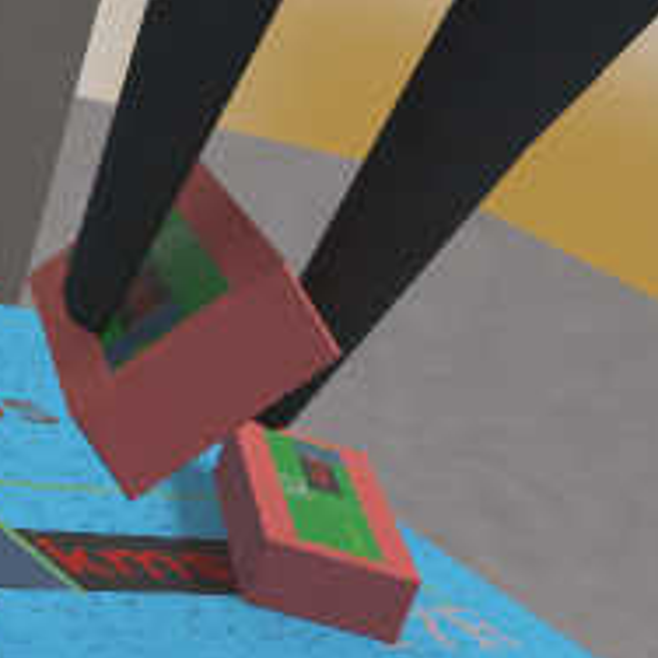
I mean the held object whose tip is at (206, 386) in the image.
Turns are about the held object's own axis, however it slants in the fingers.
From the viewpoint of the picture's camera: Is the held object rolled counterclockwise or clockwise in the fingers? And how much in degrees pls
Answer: 27° clockwise
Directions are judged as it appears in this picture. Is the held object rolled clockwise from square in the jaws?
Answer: Yes
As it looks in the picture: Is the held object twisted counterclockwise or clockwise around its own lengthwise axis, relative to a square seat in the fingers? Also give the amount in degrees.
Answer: 27° clockwise
